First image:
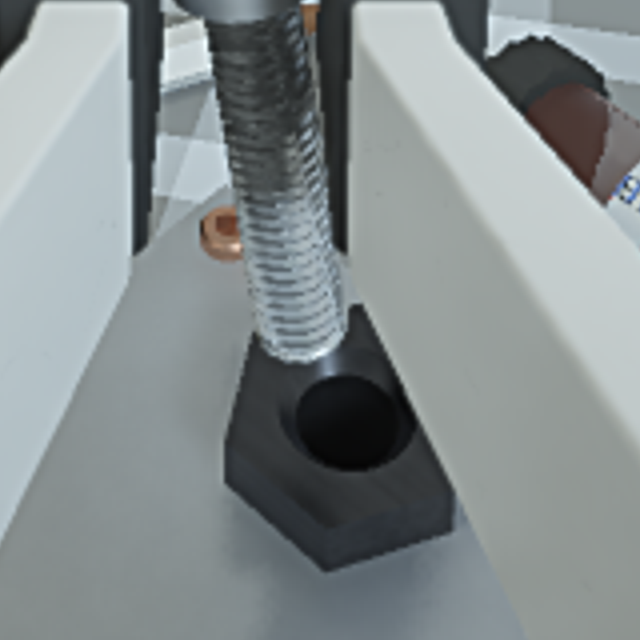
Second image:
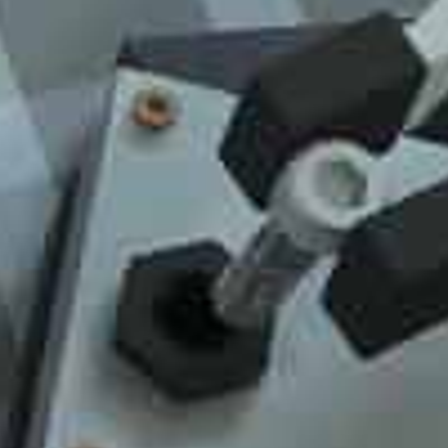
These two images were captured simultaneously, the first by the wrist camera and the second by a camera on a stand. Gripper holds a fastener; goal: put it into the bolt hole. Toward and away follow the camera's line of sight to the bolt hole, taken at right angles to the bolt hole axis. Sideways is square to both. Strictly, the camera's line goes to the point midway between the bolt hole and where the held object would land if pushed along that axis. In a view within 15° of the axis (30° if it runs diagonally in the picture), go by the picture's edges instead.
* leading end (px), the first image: (302, 323)
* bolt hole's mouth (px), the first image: (347, 405)
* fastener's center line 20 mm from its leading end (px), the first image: (270, 124)
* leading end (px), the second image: (242, 299)
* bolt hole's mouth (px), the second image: (198, 313)
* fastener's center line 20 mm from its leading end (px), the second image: (288, 246)
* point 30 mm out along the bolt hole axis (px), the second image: (244, 207)
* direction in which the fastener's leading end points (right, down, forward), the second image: [-0.07, 0.43, 0.90]
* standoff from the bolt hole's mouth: 10.4 mm
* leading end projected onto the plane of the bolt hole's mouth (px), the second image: (226, 334)
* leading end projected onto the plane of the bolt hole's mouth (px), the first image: (300, 422)
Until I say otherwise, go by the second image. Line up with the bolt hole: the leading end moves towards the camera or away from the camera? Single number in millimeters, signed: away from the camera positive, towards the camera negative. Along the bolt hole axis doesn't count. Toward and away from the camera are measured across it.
1.1
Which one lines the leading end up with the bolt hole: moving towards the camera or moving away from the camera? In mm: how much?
1.1 mm away
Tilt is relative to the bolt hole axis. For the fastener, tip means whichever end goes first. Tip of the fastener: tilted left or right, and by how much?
Left by 7°
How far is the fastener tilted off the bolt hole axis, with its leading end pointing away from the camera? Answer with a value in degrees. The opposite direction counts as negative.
4
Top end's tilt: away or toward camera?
toward
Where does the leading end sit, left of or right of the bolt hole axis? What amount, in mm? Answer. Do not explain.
4.3 mm right
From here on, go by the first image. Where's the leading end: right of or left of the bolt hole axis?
left
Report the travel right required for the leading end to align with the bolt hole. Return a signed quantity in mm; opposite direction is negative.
4.0
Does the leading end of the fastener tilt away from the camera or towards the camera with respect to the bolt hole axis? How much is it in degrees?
1° away
